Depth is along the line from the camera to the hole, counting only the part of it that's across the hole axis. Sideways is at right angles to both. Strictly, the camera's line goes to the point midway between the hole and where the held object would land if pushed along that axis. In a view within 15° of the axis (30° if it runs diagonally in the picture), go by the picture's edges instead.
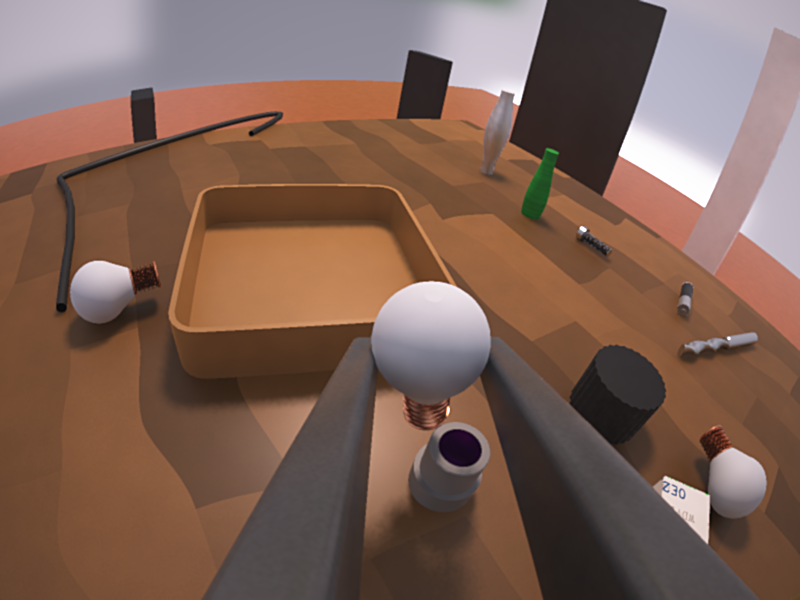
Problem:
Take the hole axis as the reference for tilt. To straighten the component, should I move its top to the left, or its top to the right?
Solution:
Top to the right
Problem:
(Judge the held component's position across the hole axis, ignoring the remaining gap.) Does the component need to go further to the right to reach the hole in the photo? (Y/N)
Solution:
Y
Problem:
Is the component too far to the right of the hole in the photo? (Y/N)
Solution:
N
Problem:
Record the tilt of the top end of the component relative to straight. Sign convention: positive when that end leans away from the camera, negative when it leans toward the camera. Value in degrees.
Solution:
-5°
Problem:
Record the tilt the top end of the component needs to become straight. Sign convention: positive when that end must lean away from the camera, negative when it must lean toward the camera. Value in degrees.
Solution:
5°
